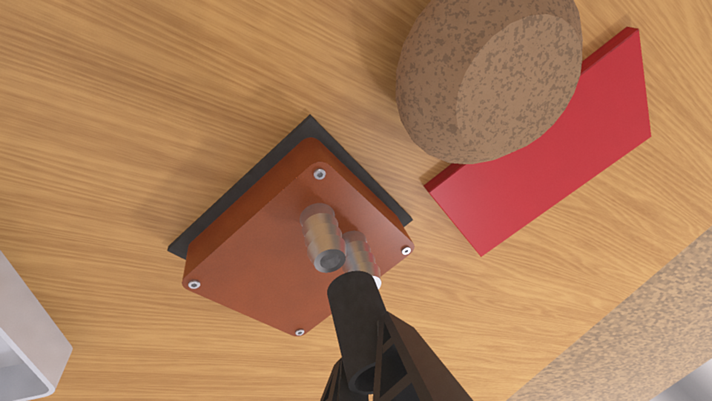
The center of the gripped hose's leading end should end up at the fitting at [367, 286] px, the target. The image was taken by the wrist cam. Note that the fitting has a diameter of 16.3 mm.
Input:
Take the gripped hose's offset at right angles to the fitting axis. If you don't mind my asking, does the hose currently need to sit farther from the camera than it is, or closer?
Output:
farther
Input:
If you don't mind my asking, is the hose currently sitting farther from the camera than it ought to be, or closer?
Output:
closer
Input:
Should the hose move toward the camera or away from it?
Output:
away
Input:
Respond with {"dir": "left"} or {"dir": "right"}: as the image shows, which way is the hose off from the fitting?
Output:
{"dir": "left"}
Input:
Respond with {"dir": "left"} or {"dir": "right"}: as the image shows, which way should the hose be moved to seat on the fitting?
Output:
{"dir": "right"}
